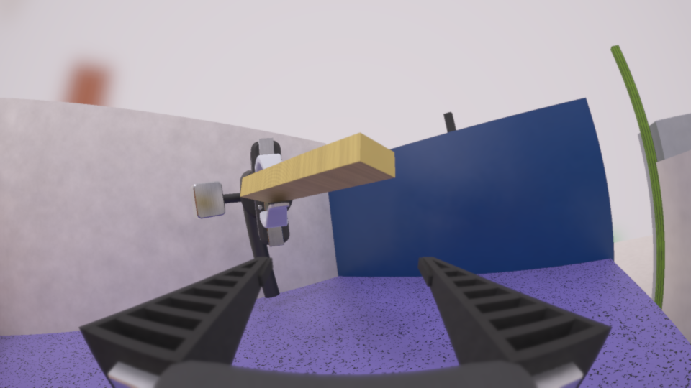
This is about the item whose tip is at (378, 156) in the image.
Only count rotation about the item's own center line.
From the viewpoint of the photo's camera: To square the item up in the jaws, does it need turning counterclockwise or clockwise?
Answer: Counterclockwise

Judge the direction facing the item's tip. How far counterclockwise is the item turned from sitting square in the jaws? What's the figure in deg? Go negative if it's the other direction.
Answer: -16

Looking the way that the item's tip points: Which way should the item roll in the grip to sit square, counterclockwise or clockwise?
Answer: Clockwise
